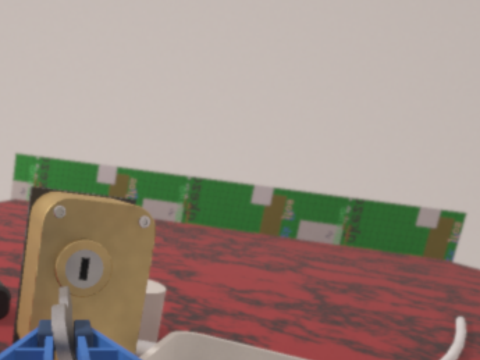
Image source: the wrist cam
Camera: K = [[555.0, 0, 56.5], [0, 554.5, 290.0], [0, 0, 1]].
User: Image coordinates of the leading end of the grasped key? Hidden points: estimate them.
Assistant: (65, 289)

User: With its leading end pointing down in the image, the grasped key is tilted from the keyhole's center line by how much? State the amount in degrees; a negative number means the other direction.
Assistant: -15.2

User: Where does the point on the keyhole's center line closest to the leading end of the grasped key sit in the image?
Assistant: (89, 273)

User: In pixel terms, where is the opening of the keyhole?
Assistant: (84, 269)

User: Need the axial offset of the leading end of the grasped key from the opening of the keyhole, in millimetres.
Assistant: 7.4 mm

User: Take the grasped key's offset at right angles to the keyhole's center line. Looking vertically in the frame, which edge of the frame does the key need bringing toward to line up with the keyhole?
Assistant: The top edge

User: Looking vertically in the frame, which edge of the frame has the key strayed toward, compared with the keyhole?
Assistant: The bottom edge

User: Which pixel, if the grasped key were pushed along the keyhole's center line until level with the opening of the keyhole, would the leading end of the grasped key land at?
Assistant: (61, 284)

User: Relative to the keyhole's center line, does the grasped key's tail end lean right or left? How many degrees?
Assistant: left, 10.2°

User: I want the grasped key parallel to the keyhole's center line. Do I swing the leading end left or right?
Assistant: left

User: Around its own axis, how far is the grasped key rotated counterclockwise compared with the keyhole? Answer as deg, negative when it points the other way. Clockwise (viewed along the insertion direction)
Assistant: +22.4

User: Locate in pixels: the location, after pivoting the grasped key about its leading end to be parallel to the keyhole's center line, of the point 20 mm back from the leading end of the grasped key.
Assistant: (78, 305)

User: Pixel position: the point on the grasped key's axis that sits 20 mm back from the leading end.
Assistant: (66, 321)
